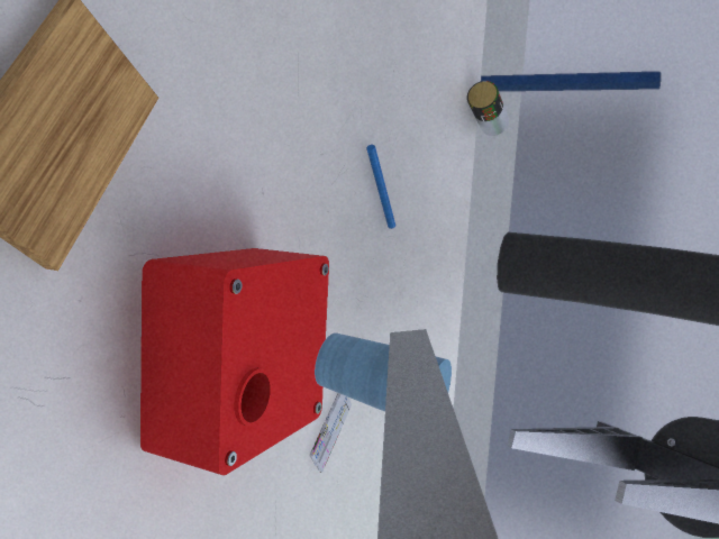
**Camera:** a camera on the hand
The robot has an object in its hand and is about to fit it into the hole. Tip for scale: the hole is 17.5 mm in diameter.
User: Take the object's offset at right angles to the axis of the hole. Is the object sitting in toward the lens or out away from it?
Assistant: in
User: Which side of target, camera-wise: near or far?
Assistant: Near.
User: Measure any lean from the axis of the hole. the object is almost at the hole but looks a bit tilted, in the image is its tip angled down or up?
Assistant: its tip is angled up.
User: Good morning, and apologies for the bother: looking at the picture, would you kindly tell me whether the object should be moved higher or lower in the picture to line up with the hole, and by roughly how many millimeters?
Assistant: Lower, by 15.8 mm
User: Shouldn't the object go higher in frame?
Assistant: No
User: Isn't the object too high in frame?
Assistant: Yes
